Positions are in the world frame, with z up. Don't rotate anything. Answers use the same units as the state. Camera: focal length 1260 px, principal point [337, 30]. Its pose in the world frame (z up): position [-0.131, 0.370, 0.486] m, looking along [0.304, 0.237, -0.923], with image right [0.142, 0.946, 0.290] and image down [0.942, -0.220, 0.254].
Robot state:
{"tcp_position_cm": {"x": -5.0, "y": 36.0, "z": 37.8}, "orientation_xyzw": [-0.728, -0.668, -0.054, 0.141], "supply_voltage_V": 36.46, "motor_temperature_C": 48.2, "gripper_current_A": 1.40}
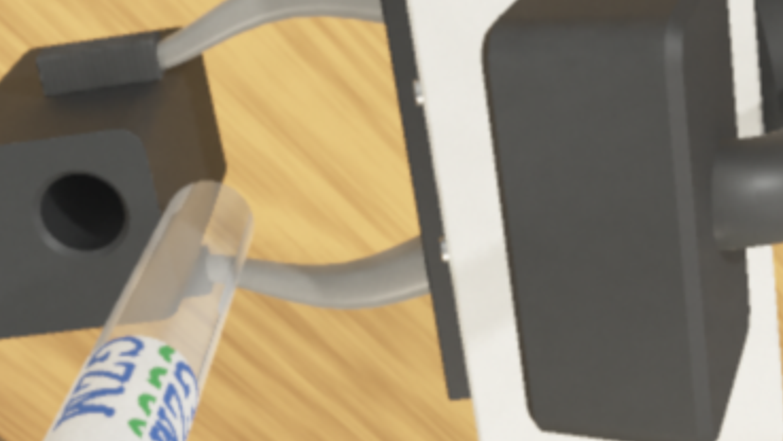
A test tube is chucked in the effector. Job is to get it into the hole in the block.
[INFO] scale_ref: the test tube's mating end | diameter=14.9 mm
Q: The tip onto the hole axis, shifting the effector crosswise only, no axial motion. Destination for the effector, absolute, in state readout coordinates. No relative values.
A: {"x": -4.0, "y": 33.0, "z": 36.6}
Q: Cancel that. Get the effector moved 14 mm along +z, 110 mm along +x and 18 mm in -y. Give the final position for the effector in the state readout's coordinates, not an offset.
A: {"x": 6.0, "y": 34.2, "z": 39.2}
